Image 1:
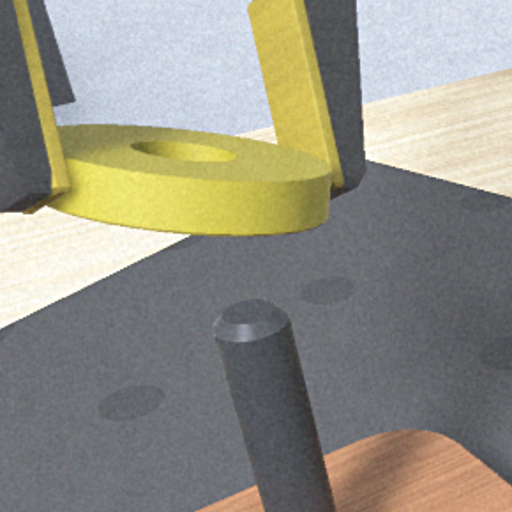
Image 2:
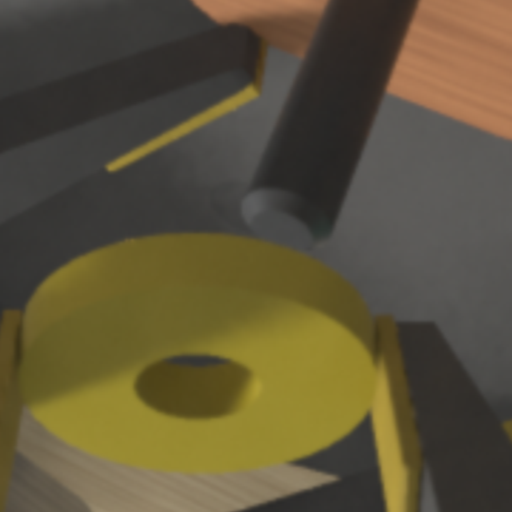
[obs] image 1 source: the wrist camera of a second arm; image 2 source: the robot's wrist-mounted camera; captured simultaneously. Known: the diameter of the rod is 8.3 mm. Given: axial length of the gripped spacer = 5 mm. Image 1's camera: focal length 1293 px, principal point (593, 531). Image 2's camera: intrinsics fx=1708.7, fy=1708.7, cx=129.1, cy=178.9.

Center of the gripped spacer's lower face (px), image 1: (183, 203)
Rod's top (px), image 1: (247, 311)
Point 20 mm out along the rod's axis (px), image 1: (199, 130)
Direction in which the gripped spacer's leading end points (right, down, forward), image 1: [-0.14, 0.91, 0.39]
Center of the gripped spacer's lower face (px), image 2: (197, 333)
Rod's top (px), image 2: (281, 231)
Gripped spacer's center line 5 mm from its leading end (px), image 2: (197, 386)
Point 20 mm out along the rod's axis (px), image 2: (205, 422)
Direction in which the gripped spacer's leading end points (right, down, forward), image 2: [0.03, -0.79, 0.62]
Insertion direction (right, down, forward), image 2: [0.36, -0.75, 0.56]
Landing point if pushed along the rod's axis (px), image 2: (248, 212)
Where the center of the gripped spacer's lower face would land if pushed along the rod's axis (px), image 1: (216, 319)
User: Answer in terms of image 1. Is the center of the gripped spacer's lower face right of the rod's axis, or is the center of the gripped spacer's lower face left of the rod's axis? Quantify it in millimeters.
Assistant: 3.4 mm left
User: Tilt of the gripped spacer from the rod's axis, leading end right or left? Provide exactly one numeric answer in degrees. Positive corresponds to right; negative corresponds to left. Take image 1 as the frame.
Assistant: -16.5
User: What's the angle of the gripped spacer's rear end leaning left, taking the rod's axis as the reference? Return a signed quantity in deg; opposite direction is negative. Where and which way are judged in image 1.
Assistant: -16.5
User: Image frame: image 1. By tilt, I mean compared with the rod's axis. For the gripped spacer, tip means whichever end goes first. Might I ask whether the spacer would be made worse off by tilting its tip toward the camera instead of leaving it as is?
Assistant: Yes
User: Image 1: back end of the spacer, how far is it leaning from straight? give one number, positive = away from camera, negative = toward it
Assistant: +9.9°
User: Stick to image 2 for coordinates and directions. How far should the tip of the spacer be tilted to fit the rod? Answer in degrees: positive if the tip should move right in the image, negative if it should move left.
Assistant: +18.6°
